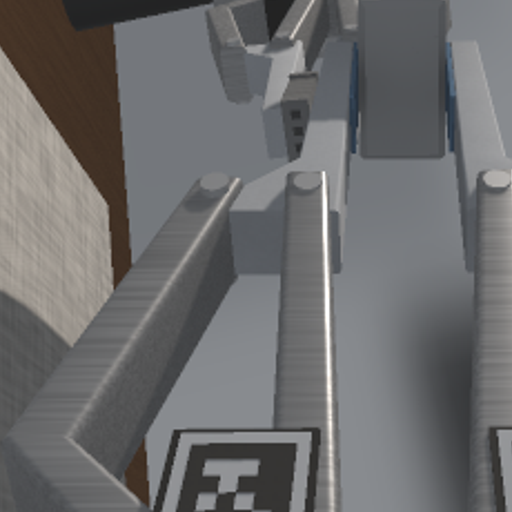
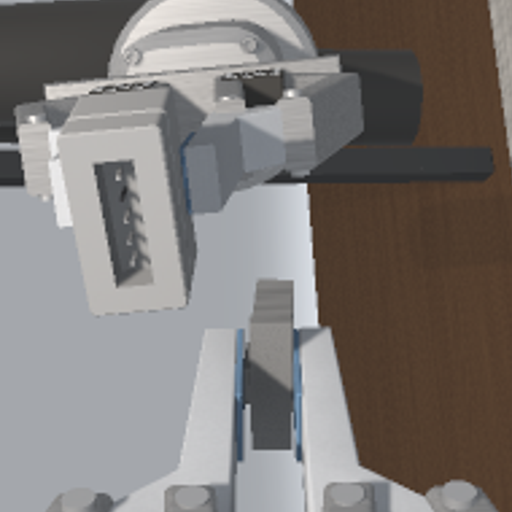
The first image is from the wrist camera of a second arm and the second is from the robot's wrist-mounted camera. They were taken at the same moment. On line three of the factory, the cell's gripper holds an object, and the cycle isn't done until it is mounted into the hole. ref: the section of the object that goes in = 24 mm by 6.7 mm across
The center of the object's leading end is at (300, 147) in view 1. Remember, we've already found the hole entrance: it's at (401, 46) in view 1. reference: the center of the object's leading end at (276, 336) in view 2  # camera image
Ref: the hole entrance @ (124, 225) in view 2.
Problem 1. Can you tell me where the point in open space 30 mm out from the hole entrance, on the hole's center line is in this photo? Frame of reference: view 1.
(401, 11)

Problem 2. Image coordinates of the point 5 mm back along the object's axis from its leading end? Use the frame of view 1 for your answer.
(303, 139)

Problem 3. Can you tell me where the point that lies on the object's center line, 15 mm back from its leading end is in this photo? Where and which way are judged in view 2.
(272, 379)

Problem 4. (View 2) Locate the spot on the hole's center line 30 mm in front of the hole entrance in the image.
(98, 304)

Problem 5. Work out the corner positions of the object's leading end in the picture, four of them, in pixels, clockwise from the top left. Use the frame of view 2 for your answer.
(257, 278), (294, 279), (294, 391), (259, 391)

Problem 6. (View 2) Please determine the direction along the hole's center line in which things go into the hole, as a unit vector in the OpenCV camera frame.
[-0.01, -0.42, 0.91]

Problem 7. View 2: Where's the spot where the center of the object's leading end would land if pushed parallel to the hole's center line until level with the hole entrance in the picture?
(276, 335)

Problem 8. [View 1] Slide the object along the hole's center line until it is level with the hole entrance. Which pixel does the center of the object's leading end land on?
(300, 148)

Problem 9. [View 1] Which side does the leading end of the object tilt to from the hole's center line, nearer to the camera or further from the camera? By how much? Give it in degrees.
0°

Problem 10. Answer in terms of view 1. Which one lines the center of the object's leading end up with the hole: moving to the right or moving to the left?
Right

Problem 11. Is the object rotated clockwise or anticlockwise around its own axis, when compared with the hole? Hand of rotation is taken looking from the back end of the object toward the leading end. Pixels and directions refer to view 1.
Clockwise

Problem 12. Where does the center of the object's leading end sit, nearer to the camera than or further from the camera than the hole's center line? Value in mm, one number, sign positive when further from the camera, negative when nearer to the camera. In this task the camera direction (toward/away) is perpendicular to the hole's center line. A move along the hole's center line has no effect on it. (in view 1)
28.5

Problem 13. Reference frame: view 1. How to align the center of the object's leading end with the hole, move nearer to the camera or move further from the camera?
Nearer
